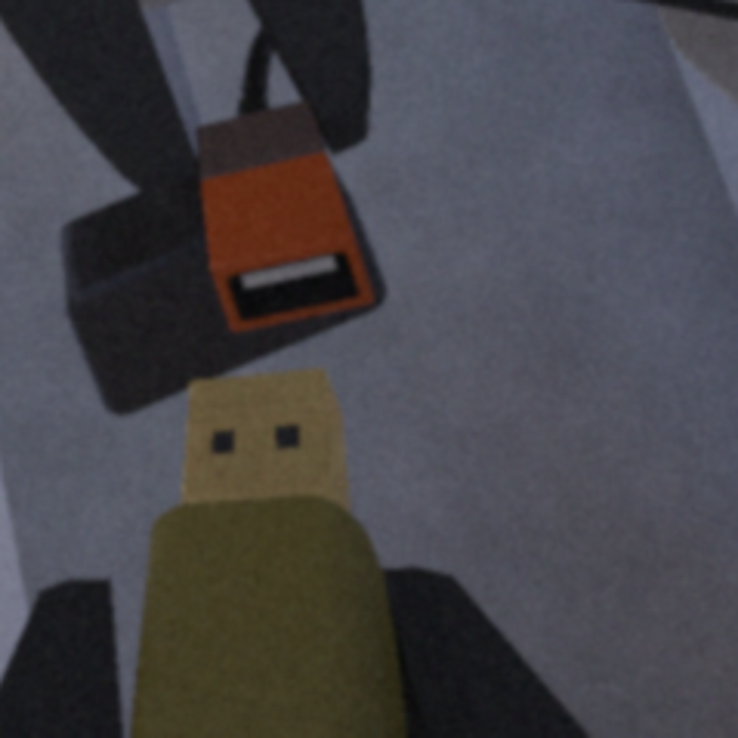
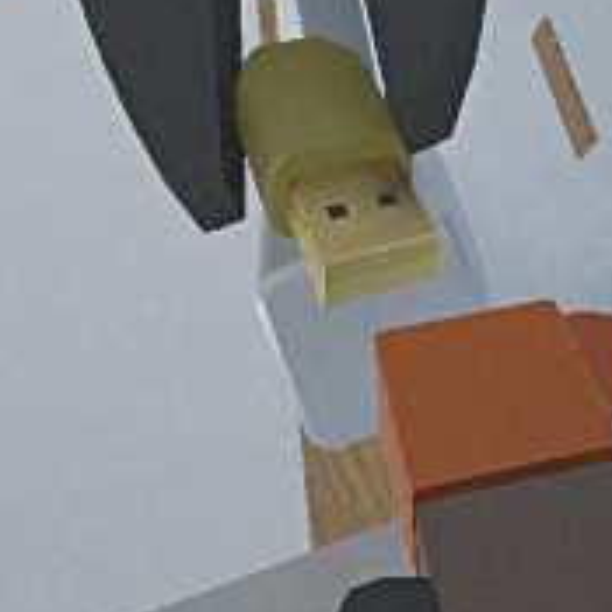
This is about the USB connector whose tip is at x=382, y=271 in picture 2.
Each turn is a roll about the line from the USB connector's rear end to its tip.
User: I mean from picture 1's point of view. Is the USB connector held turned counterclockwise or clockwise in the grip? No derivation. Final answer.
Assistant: Counterclockwise
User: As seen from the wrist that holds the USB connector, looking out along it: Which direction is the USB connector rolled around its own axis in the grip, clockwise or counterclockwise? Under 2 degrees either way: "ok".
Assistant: Counterclockwise
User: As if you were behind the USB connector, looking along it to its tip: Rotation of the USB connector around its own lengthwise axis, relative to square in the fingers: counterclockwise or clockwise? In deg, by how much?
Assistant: Counterclockwise, 21 degrees
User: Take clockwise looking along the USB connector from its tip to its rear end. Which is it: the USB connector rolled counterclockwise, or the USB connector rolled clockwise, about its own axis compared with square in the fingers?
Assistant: Clockwise
